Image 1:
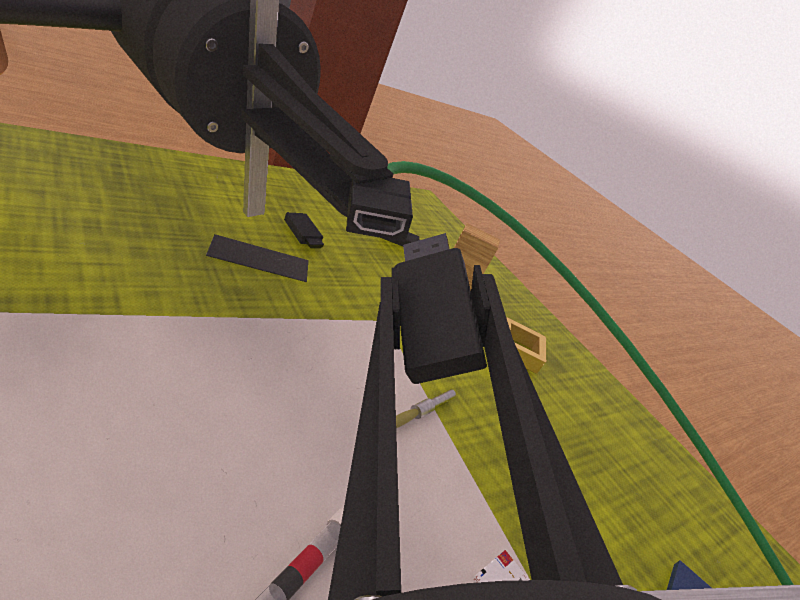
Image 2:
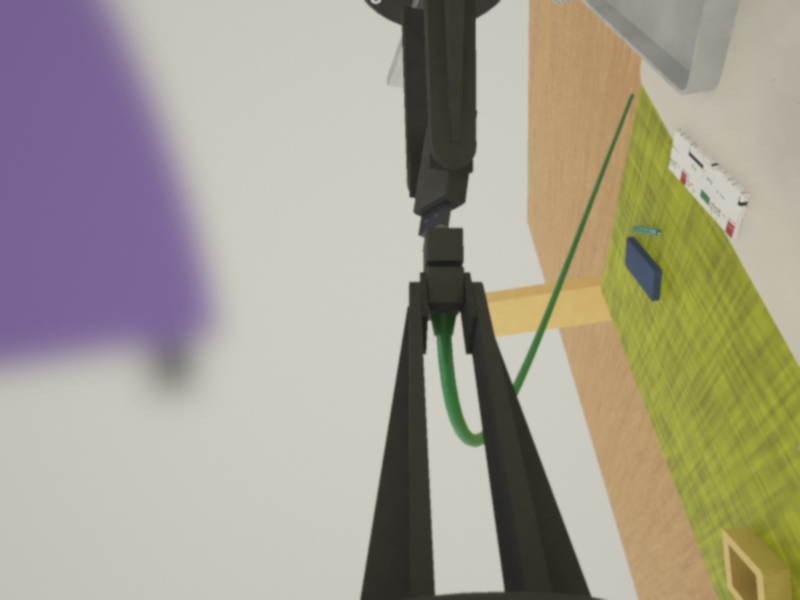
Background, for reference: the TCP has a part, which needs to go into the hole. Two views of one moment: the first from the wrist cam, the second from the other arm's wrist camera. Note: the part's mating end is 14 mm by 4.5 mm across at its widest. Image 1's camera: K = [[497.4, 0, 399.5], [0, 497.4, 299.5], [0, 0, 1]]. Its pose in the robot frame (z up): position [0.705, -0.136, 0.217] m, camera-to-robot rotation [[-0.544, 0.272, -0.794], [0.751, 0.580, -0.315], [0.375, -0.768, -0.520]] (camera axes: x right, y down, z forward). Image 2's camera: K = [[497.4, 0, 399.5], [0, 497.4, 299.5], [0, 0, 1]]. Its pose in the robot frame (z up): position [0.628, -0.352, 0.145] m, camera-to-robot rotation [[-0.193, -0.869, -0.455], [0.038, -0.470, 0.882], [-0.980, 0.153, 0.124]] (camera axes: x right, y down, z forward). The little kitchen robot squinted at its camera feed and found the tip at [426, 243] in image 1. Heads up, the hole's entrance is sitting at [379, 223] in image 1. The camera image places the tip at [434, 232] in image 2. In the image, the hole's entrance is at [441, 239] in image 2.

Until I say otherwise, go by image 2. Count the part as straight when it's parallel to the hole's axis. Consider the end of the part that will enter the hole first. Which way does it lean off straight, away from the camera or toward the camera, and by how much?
Toward the camera, 6.0°
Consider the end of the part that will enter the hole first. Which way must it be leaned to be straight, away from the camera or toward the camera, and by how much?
Away from the camera, 6.0°
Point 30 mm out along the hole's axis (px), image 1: [379, 283]
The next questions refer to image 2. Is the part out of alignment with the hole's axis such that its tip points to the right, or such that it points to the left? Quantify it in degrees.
8.5 degrees left
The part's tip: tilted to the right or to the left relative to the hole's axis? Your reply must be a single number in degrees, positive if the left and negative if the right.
8.5
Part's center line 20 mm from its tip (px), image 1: [433, 291]
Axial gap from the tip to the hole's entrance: 8 mm
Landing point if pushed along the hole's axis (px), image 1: [424, 229]
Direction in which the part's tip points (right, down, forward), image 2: [-0.16, 0.94, -0.30]
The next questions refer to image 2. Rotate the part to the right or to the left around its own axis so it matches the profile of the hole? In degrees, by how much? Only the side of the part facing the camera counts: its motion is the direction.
31.6 degrees left
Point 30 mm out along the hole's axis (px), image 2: [440, 150]
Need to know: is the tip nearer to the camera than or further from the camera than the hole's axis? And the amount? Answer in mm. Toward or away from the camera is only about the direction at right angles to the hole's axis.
15 mm further
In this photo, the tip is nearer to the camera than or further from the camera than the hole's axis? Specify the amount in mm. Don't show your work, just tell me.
15 mm further
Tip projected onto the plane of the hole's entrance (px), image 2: [434, 254]
